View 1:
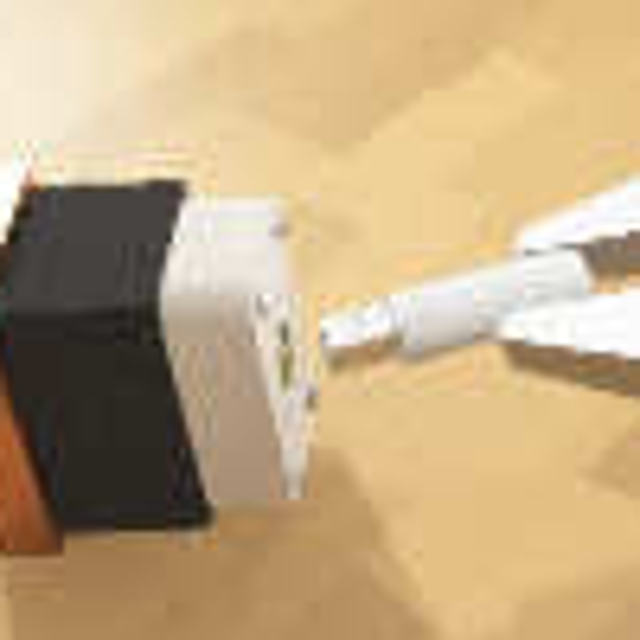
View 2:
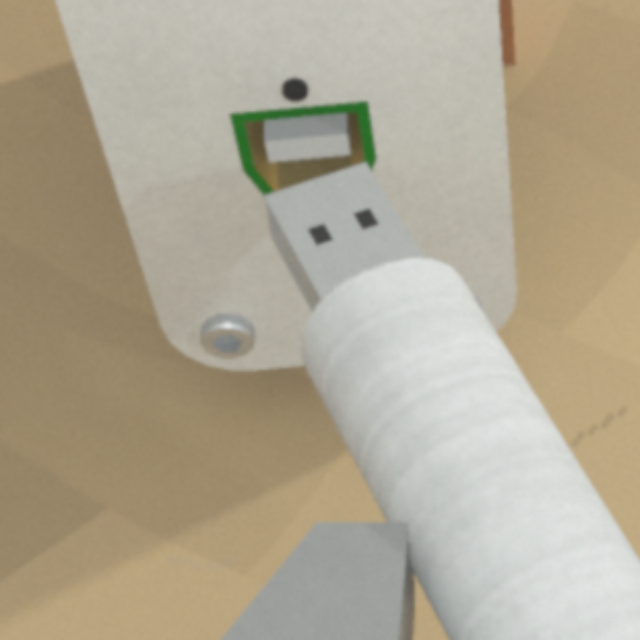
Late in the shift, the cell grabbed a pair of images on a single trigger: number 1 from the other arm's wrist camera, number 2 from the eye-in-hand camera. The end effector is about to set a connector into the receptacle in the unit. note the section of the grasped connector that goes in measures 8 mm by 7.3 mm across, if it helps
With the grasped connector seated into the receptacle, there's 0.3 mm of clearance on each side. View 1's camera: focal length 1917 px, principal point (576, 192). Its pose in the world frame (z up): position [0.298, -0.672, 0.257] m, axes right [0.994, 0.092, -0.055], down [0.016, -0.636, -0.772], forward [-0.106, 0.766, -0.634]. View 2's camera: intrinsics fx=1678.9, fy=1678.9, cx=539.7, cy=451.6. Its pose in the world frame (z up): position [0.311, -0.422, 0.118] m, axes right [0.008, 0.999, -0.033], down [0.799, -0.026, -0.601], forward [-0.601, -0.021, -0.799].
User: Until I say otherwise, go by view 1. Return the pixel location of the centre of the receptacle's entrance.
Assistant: (286, 358)

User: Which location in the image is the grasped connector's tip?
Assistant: (326, 350)

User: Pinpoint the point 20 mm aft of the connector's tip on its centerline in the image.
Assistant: (437, 319)

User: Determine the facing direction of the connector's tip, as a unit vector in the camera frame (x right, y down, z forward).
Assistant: [-0.94, 0.25, -0.24]

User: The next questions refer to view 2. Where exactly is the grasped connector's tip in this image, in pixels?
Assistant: (319, 212)

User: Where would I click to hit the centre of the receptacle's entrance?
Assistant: (308, 155)

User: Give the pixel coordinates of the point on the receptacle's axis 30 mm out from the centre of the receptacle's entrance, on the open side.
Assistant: (314, 462)

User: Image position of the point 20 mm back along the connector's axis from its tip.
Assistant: (427, 398)

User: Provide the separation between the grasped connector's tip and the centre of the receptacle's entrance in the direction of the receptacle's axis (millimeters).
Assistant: 7.0

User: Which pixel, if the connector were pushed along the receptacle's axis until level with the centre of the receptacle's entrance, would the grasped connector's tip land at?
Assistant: (317, 148)

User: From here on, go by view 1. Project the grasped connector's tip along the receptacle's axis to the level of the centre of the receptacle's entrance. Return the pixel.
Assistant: (286, 352)

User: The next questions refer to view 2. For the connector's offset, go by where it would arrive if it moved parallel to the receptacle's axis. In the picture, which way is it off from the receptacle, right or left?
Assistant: right

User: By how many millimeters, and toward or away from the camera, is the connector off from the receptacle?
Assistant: 0.7 mm toward the camera.

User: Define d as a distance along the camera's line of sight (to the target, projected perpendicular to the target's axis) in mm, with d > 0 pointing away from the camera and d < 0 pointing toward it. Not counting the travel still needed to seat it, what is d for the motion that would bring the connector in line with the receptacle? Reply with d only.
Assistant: 0.7

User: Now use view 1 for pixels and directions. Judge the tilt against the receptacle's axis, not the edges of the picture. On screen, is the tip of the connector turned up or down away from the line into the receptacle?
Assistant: down

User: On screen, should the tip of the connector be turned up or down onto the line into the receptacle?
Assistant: up
